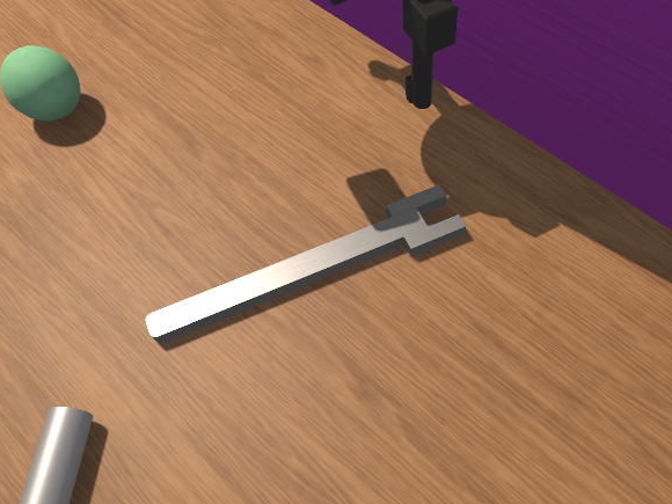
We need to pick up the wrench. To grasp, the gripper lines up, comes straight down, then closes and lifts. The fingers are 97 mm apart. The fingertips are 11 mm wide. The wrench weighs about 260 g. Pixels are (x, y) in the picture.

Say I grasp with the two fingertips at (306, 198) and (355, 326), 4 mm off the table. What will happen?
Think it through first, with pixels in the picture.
Way in: clear.
The fingers overlap it by 5 mm from their tips.
Width at the pads: 16 mm
Once gripped, the pads press on it head-on.
Weight: about 260 g
Center of mass: (322, 261), 5 mm horizontally from the middle of where it's gripped
The pads can hold that.
Answer: It's held firmly, and lifts cleanly.
